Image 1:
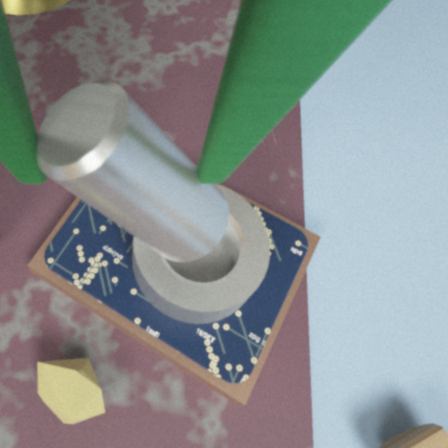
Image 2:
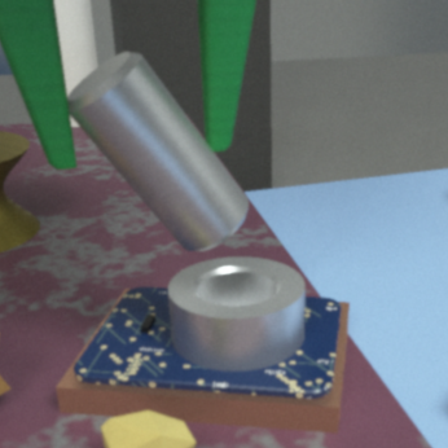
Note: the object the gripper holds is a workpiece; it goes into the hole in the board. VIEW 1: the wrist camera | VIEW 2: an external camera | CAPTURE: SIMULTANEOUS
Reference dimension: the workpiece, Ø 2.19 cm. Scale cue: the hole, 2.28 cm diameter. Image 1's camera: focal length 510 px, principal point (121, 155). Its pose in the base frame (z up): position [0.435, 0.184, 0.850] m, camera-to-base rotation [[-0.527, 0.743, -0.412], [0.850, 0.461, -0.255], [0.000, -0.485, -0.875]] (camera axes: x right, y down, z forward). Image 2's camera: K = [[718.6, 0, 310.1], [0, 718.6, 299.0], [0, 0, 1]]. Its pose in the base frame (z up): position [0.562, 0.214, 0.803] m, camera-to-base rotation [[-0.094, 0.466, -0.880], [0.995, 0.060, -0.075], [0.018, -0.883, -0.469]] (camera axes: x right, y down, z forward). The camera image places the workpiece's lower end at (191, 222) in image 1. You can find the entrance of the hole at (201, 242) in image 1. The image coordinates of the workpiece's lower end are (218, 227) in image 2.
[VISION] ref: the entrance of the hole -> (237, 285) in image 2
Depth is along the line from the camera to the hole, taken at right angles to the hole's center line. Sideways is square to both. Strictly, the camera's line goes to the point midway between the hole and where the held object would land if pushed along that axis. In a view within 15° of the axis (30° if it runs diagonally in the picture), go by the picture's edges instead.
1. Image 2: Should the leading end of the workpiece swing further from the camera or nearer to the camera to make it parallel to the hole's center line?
nearer

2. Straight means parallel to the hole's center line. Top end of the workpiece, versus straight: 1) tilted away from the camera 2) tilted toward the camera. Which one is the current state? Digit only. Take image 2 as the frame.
2

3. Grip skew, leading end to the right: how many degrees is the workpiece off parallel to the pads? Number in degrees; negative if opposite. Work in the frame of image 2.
33

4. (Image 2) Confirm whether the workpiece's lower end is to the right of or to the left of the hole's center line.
left

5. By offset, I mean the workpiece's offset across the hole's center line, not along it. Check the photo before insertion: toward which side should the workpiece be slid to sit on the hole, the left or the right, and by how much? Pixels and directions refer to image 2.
The right, 4 mm

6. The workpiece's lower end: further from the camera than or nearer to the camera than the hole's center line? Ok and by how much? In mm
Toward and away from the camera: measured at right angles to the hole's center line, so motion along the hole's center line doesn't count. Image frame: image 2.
3 mm nearer

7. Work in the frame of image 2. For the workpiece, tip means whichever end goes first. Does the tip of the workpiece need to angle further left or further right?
Further left

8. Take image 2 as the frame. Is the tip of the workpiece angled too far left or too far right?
Too far right
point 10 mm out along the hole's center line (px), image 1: (206, 229)
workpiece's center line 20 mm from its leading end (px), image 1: (151, 189)
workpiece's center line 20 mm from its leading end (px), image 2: (173, 170)
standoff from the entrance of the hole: 19 mm
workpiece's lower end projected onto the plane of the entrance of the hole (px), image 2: (221, 291)
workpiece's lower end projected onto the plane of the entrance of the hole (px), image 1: (183, 247)
